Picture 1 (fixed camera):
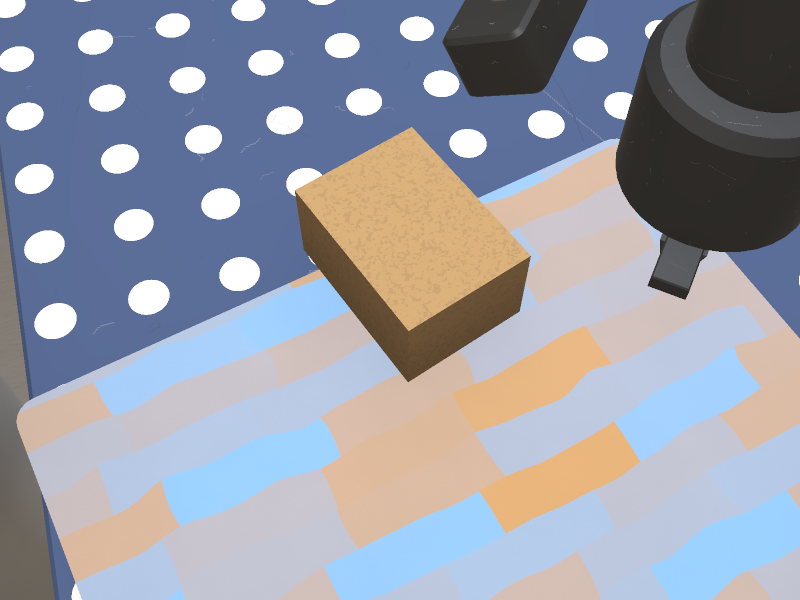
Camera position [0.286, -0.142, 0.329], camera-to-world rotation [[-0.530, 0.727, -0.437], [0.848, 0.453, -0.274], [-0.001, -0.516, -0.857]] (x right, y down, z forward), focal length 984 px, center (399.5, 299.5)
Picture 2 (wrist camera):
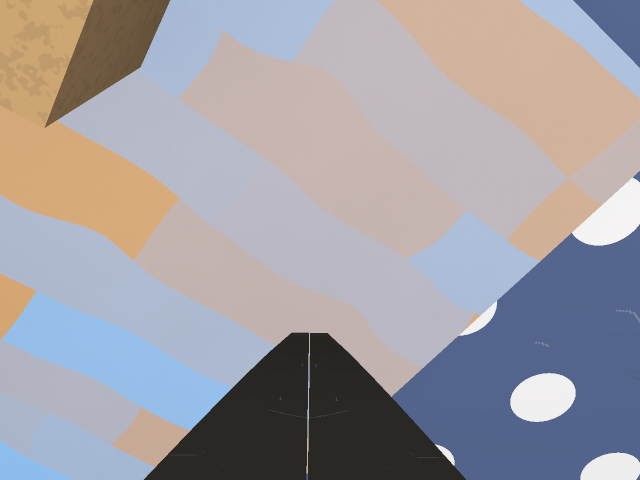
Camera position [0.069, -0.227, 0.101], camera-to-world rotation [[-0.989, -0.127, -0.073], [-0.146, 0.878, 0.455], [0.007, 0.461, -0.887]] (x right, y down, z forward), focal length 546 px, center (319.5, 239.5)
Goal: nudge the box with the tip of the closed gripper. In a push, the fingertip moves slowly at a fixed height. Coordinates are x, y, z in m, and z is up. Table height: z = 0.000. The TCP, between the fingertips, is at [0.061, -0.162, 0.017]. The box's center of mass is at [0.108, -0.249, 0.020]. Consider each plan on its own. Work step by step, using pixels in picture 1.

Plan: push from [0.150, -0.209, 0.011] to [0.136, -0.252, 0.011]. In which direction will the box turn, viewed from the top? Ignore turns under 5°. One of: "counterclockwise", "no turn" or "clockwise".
Center of mass: [409, 252]
Path: [443, 399] to [362, 314]
Looking along the push, its line passes 0.028 m left of the center of mass.
Pushing on the left turns it clockwise.
Answer: clockwise

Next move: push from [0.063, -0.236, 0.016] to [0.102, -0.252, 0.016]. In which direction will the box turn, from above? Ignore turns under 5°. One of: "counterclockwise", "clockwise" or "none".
Center of mass: [409, 252]
Path: [497, 192] to [410, 243]
Looking along the push, its line passes 0.005 m right of the center of mass.
Pushing on the right turns it counterclockwise.
Answer: counterclockwise
